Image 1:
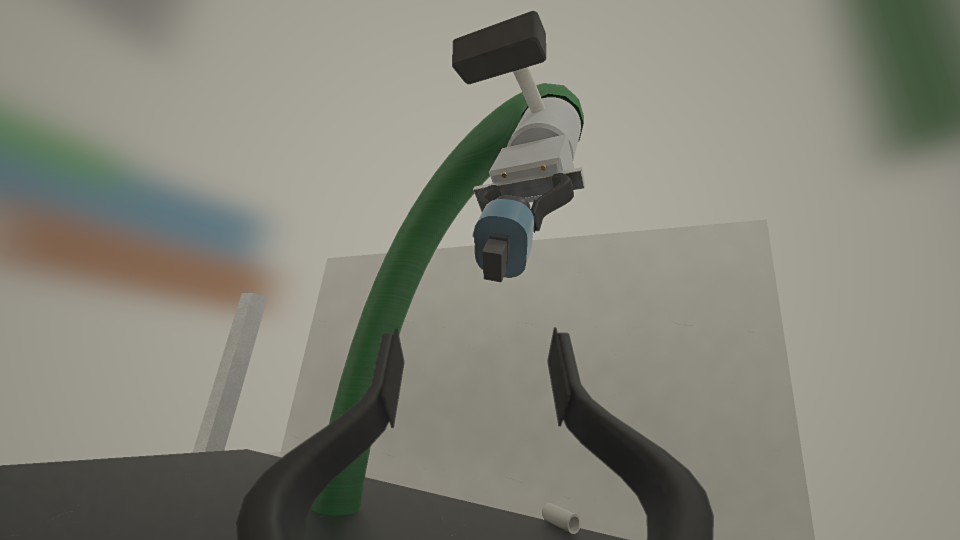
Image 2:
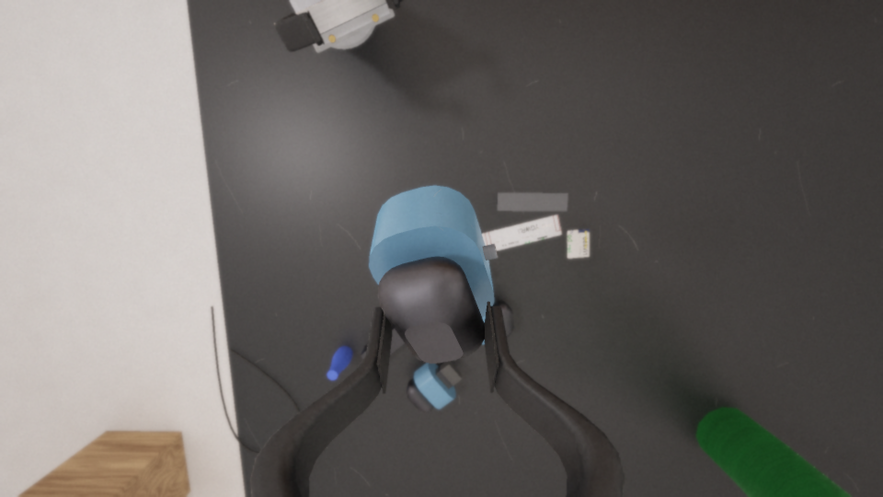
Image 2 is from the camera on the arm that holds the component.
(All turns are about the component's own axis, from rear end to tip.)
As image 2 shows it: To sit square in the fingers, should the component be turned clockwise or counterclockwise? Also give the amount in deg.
18° clockwise
